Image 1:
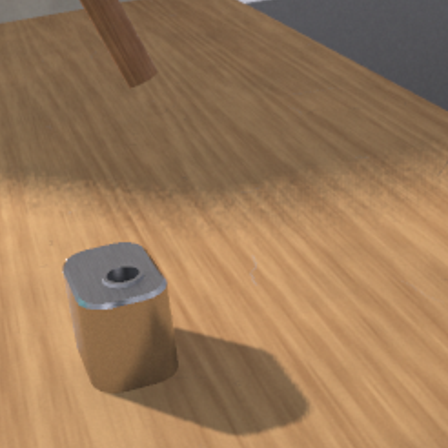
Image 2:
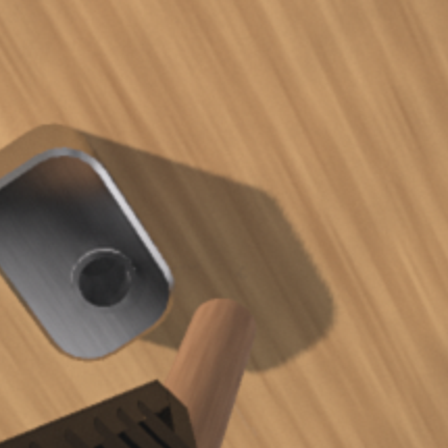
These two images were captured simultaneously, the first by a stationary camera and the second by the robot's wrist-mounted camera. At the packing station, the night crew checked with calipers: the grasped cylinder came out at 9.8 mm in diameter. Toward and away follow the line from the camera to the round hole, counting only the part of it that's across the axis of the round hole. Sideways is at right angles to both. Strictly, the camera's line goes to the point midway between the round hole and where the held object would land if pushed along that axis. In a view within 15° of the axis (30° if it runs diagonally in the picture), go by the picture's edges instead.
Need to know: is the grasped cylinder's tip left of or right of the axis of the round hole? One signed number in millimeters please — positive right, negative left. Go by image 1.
+14.8

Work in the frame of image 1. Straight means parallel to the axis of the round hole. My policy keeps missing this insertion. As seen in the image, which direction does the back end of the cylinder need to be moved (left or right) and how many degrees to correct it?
Right, 21 degrees

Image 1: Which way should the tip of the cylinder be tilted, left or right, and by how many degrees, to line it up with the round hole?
Left, 21 degrees

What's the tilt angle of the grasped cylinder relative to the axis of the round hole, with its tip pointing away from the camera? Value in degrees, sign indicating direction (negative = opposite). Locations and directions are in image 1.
-2

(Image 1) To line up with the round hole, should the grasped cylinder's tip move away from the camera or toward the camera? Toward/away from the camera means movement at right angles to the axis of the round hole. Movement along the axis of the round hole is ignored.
toward
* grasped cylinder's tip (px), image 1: (143, 78)
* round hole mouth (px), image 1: (122, 274)
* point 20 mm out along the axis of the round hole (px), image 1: (113, 215)
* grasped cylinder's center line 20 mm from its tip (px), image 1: (109, 19)
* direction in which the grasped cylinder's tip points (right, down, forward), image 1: [0.48, 0.82, 0.32]
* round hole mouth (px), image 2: (104, 282)
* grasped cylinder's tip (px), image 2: (223, 328)
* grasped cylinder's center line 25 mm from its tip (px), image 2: (194, 405)
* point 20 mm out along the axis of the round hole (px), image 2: (115, 313)
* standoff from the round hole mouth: 59.8 mm
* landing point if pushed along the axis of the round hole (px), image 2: (164, 232)
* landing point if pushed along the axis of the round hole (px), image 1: (168, 260)
